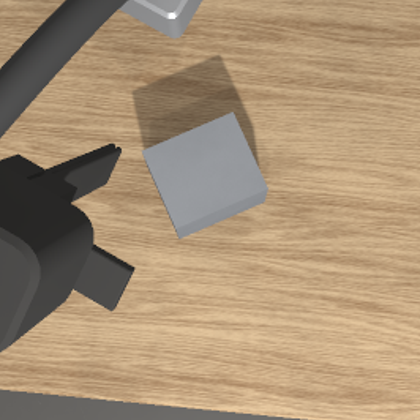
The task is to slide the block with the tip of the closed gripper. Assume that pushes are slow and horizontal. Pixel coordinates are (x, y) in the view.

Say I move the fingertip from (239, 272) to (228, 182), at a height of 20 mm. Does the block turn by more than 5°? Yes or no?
Yes
